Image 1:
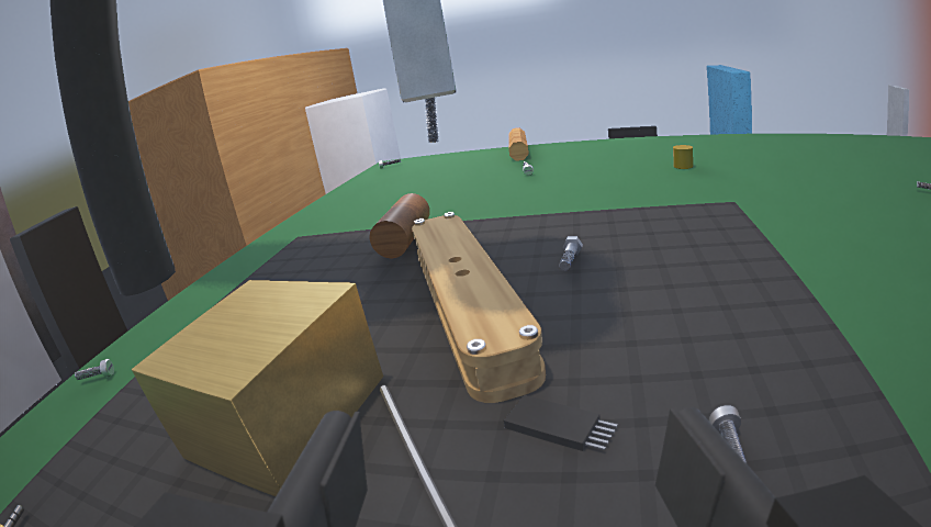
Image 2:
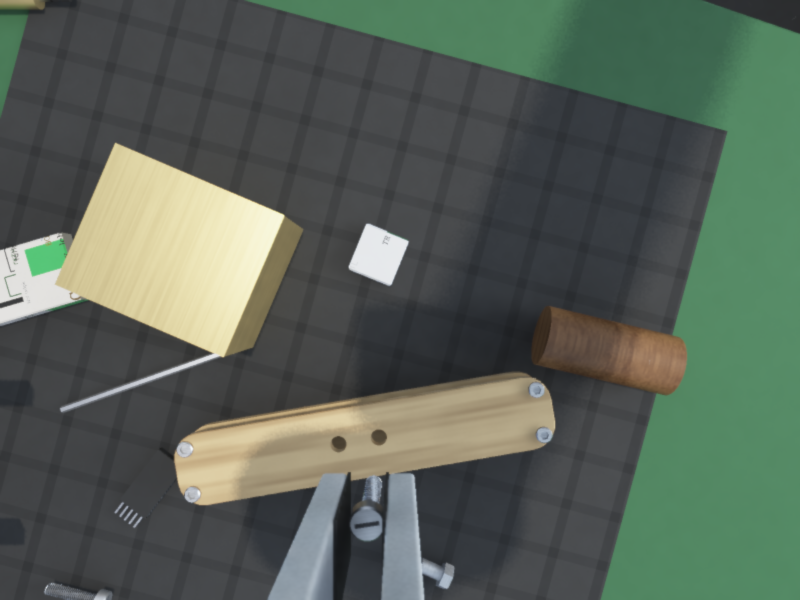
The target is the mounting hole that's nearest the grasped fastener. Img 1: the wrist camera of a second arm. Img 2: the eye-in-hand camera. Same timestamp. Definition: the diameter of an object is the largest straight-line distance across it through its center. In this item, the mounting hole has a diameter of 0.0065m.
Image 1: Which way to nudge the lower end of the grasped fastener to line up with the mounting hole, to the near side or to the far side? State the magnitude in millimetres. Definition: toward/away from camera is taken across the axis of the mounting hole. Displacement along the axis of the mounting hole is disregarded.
Near side, 1 mm
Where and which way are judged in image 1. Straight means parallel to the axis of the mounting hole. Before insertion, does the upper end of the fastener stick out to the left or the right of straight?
right
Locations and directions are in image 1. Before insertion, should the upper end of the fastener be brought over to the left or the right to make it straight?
left
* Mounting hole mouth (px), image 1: (455, 259)
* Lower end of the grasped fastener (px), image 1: (433, 141)
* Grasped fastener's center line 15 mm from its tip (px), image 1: (430, 108)
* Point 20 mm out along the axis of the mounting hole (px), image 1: (447, 220)
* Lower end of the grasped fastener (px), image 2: (373, 483)
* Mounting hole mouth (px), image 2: (378, 437)
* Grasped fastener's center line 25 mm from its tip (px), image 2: (367, 522)
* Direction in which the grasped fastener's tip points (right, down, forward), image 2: [0.02, -0.10, 0.99]
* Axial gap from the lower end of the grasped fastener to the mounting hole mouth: 57 mm
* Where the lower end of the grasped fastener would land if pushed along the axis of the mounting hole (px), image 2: (380, 437)
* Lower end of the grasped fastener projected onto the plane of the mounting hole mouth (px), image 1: (455, 259)
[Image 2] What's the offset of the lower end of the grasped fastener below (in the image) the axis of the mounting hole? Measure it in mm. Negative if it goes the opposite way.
0
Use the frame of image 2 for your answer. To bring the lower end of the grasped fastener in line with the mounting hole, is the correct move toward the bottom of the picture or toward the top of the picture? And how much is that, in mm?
0 mm
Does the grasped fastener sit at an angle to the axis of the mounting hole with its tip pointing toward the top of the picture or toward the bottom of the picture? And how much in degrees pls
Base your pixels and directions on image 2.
Up, 5.6 degrees
